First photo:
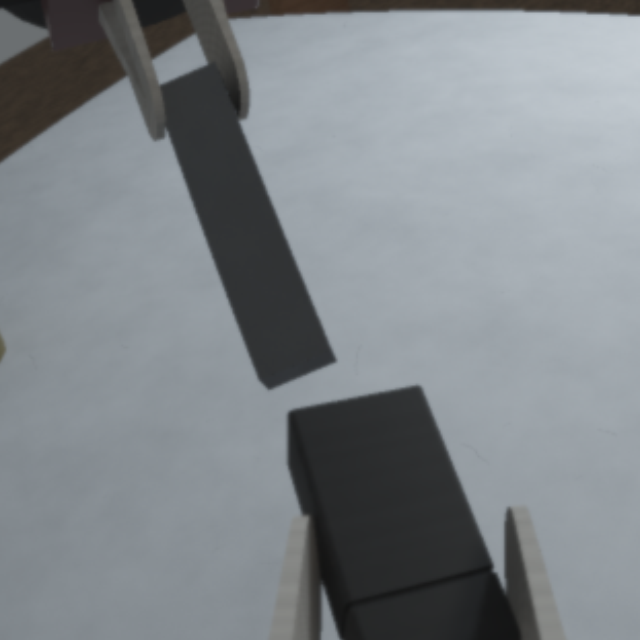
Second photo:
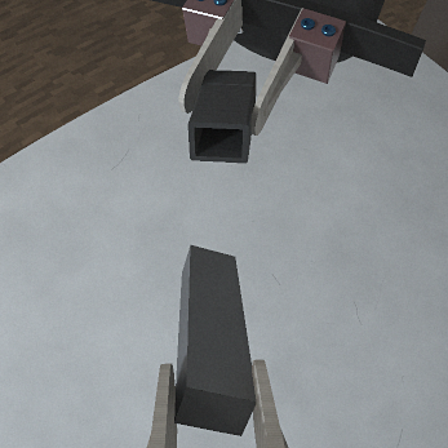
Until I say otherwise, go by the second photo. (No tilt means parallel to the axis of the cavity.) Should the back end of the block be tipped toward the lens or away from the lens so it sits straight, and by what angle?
Away from the lens, 21°
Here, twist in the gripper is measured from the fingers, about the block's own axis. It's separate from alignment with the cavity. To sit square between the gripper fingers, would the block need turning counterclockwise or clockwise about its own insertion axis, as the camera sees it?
Counterclockwise
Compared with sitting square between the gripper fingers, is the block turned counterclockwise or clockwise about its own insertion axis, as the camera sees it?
Clockwise
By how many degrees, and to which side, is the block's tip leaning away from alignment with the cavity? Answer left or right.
5 degrees, left
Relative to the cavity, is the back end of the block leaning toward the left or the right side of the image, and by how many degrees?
Toward the right side, 5 degrees
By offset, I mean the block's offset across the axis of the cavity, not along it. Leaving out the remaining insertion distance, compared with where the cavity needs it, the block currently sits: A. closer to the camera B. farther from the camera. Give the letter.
B
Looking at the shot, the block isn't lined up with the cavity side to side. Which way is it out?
Right
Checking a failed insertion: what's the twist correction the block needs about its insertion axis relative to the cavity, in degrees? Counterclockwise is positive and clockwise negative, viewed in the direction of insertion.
17°
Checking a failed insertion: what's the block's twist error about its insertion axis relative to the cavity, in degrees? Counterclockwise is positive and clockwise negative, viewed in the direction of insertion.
-17°
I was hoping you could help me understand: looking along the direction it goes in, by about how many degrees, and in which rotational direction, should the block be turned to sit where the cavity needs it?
17° counterclockwise
